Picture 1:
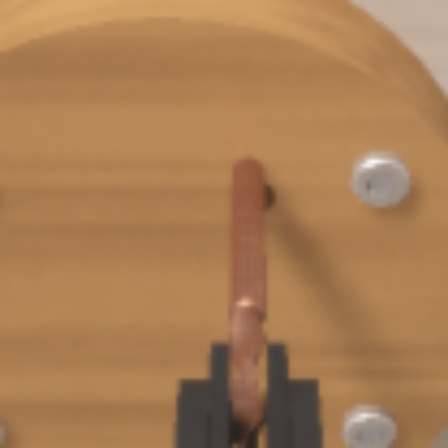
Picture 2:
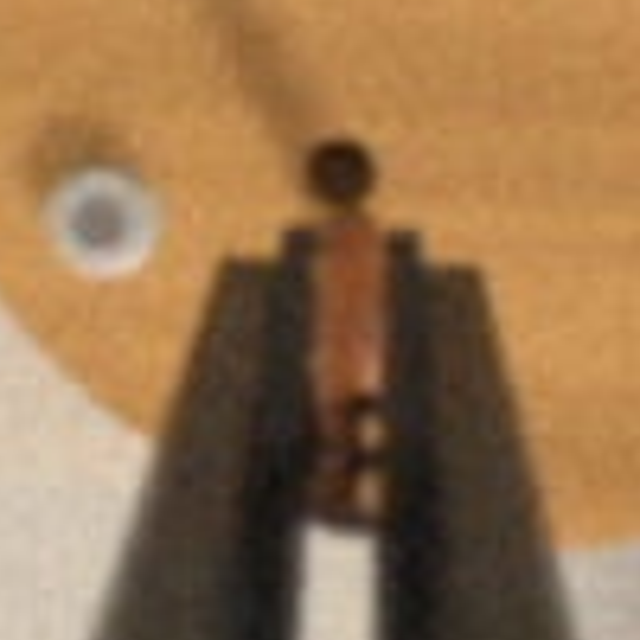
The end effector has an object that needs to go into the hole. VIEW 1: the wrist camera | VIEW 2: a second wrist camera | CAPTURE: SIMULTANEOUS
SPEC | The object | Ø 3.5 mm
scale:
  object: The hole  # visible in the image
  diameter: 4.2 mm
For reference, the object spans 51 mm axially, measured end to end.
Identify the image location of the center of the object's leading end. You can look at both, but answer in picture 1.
(248, 169)
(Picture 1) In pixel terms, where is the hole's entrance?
(255, 197)
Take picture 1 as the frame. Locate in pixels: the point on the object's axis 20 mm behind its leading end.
(248, 295)
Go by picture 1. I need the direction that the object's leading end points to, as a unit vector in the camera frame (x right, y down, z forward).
[0.00, -0.43, 0.90]
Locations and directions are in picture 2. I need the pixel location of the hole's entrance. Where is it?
(340, 173)
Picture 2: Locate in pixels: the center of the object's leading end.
(352, 238)
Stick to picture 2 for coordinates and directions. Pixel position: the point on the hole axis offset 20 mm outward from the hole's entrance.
(335, 260)
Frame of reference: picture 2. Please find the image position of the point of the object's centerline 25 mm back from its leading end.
(348, 351)
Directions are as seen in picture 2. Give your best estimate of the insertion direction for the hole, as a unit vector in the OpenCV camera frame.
[-0.02, -0.14, 0.99]
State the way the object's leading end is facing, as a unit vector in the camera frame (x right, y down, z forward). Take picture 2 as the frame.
[-0.02, -0.12, 0.99]
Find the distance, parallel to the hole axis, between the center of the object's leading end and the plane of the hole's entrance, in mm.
0.2 mm
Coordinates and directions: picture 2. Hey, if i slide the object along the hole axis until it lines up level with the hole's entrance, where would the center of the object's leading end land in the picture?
(352, 237)
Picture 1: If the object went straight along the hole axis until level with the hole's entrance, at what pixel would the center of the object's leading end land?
(248, 168)
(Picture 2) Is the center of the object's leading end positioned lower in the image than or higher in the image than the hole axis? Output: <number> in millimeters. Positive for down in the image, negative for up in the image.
+3.7
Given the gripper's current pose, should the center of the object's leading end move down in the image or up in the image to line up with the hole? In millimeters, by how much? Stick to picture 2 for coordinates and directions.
3.7 mm up
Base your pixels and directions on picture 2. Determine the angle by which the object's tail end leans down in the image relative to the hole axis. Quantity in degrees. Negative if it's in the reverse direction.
-1
